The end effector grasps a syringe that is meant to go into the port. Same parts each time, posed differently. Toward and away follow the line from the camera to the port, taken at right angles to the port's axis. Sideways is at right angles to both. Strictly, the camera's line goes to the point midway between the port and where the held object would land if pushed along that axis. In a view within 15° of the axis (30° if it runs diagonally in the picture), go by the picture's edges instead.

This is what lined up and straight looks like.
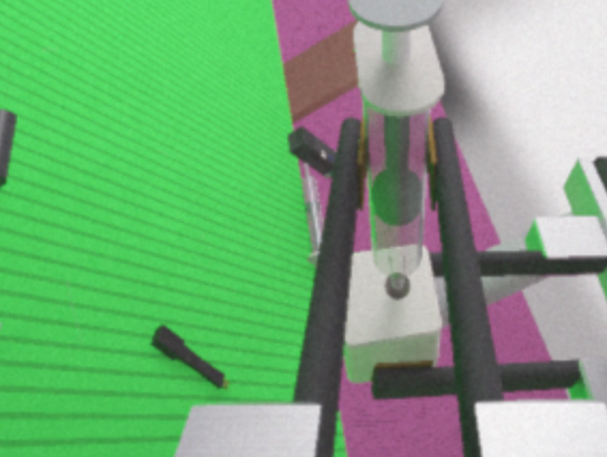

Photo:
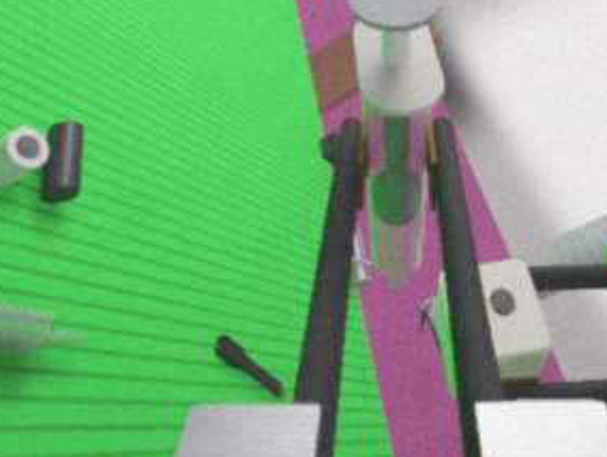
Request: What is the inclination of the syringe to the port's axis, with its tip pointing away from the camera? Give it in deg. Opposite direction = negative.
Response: 0
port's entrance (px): (502, 301)
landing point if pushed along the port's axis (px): (397, 293)

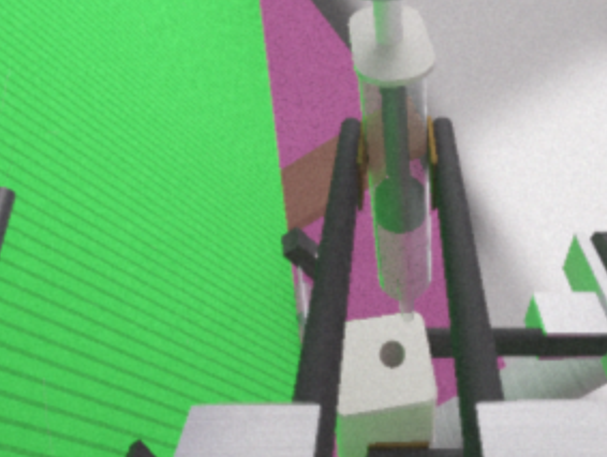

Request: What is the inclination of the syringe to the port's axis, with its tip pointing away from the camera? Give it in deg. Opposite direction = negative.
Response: 3
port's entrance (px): (392, 354)
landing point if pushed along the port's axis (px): (407, 353)

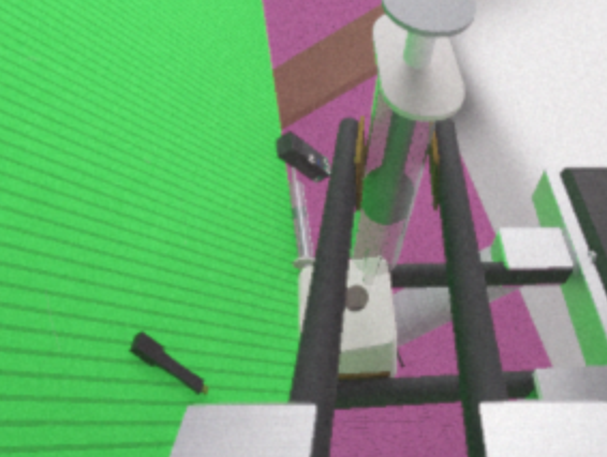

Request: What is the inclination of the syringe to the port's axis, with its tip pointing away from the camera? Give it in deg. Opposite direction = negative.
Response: 2
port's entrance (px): (355, 298)
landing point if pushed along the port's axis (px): (369, 292)

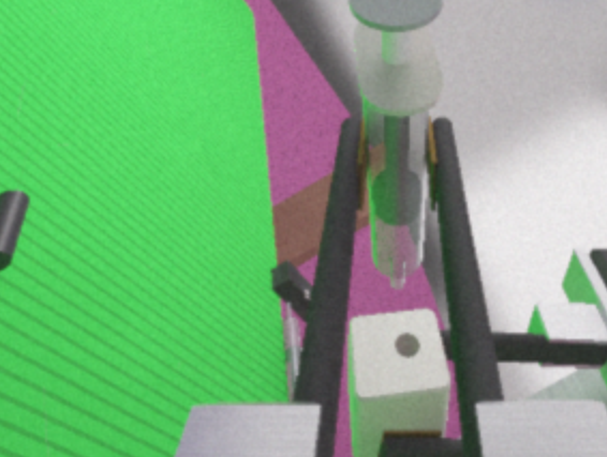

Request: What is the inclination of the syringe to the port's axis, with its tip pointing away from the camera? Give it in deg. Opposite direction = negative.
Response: 17
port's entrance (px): (407, 345)
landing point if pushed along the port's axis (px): (394, 341)

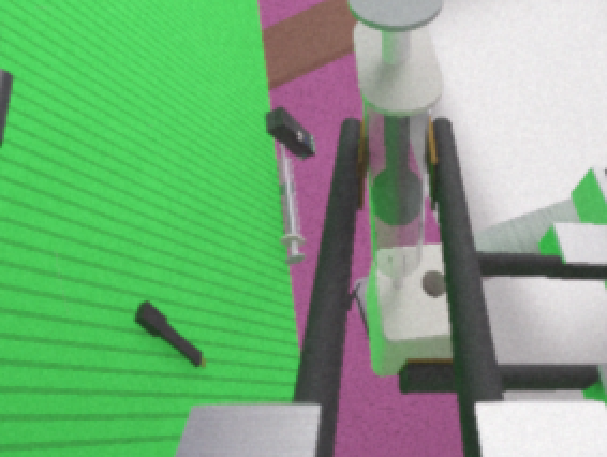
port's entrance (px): (434, 283)
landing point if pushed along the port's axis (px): (397, 284)

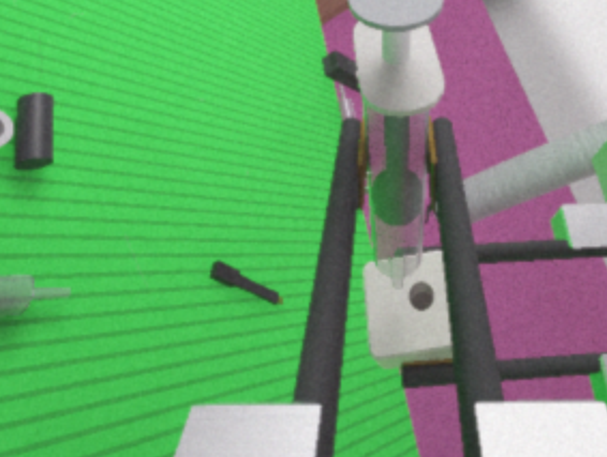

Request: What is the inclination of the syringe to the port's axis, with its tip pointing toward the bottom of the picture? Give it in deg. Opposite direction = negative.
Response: 13
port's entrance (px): (421, 296)
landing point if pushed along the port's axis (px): (399, 289)

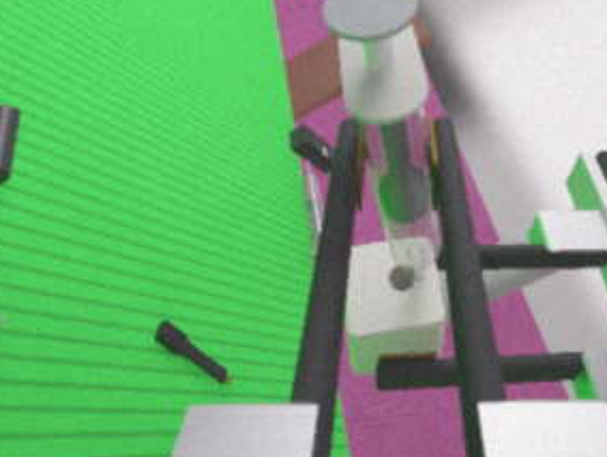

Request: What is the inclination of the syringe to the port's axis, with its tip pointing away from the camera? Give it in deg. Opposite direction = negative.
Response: 2
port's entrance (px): (401, 277)
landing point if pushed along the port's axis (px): (419, 275)
